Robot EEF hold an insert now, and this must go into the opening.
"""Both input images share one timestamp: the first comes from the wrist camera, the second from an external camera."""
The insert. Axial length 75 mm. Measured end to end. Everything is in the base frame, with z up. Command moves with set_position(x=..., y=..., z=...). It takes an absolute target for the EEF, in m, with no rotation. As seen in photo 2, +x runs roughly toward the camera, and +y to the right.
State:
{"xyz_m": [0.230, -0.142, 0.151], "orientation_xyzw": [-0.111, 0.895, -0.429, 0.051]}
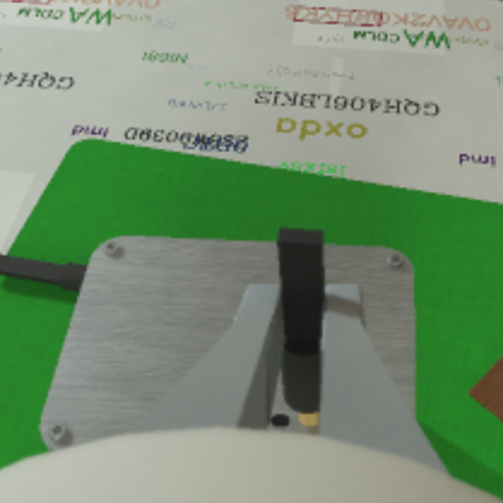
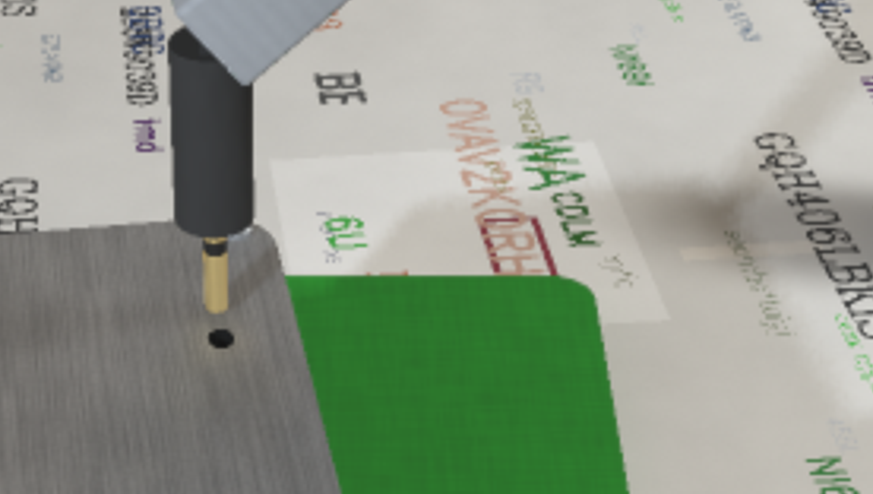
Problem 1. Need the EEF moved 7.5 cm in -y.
set_position(x=0.230, y=-0.217, z=0.151)
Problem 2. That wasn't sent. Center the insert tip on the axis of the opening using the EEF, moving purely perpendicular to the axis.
set_position(x=0.237, y=-0.141, z=0.151)
